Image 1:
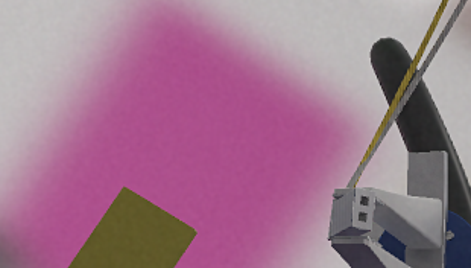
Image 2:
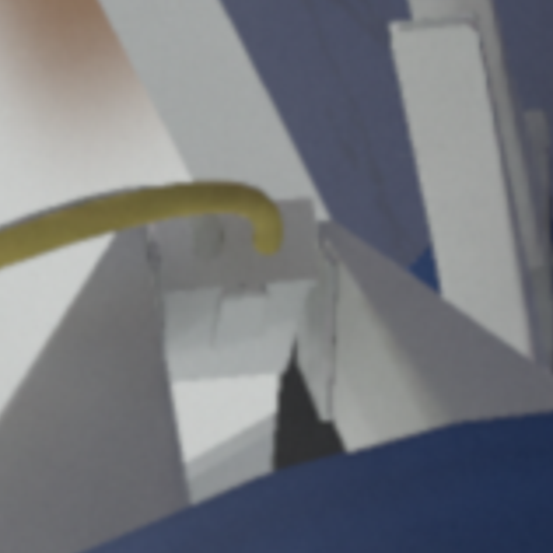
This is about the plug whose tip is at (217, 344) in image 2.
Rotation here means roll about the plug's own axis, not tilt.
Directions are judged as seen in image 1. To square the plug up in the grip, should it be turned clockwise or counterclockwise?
counterclockwise
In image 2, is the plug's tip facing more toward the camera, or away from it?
away
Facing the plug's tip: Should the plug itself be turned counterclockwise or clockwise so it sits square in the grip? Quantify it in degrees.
counterclockwise, 5°
